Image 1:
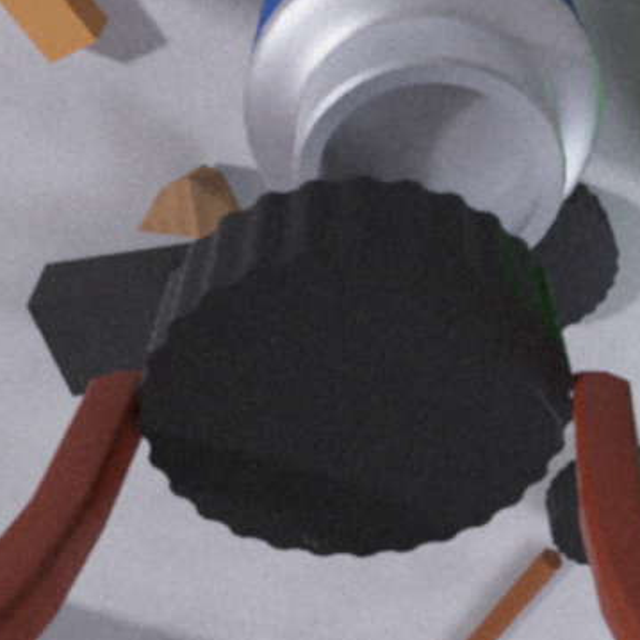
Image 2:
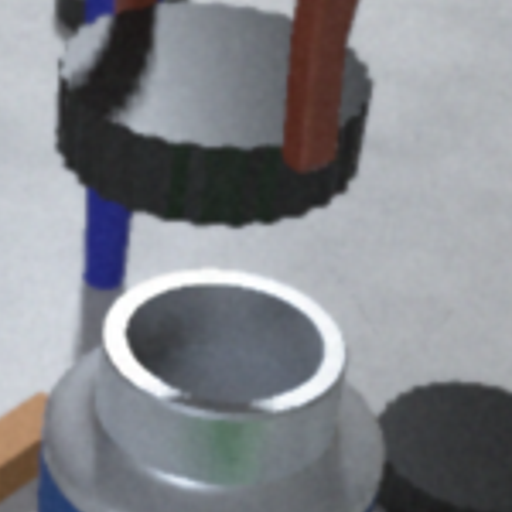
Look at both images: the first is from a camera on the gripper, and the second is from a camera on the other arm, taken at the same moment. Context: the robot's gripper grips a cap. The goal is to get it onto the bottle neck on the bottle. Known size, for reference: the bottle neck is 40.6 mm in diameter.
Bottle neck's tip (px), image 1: (432, 184)
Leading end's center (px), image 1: (363, 340)
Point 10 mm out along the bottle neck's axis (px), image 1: (435, 223)
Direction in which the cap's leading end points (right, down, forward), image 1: [-0.12, -0.56, 0.82]
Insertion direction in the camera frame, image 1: [-0.12, -0.56, 0.82]
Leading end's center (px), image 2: (206, 145)
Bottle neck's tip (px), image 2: (224, 338)
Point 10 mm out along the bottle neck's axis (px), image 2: (231, 288)
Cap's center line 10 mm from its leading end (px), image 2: (212, 88)
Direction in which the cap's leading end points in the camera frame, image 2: [-0.02, 0.78, 0.63]
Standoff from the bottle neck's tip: 31.2 mm
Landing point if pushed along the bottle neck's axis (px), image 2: (187, 308)
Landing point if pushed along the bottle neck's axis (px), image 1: (366, 198)
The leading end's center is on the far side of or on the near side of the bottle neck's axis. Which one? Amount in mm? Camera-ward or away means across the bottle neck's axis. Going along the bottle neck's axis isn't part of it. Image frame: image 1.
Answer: Far side, 2.1 mm
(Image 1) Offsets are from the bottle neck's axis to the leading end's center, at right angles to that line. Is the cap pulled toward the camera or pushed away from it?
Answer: pushed
